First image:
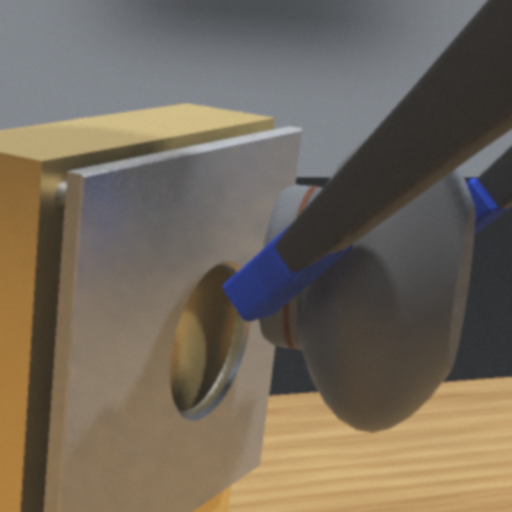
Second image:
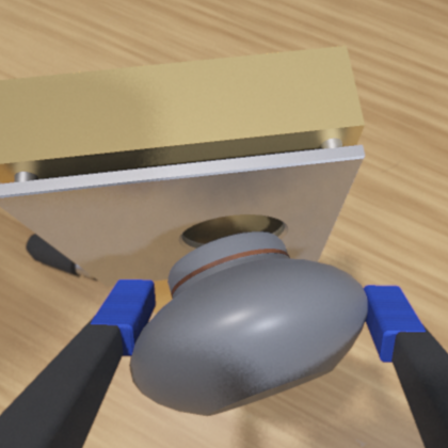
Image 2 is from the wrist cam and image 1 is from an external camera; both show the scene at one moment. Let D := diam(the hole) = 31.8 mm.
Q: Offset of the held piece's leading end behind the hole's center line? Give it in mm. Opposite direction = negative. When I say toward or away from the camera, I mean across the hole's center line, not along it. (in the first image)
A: -8.7
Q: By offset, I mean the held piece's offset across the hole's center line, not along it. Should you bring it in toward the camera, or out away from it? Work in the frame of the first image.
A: Out away from it
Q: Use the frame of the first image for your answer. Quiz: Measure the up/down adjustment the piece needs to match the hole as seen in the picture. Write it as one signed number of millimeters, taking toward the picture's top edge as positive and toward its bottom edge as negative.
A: -18.0 mm
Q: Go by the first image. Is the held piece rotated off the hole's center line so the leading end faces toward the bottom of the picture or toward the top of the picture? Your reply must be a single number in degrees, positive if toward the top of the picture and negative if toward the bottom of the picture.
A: -6
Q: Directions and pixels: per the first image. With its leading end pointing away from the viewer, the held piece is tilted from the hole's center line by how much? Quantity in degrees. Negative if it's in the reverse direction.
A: -11
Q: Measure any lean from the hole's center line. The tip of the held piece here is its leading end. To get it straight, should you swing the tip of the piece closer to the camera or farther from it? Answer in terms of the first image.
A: farther
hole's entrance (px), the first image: (212, 341)
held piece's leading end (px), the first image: (278, 264)
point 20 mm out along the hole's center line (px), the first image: (301, 366)
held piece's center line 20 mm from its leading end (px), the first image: (383, 278)
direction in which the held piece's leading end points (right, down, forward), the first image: [-0.93, -0.13, 0.35]
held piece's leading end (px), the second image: (225, 260)
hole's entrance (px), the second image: (234, 236)
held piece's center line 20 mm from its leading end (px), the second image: (250, 334)
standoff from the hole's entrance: 13.6 mm
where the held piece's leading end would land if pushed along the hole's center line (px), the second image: (220, 212)
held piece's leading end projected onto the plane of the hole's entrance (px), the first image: (216, 250)
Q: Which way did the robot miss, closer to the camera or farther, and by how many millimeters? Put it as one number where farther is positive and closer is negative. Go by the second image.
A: -19.8 mm
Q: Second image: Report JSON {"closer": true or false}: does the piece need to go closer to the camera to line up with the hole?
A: {"closer": false}
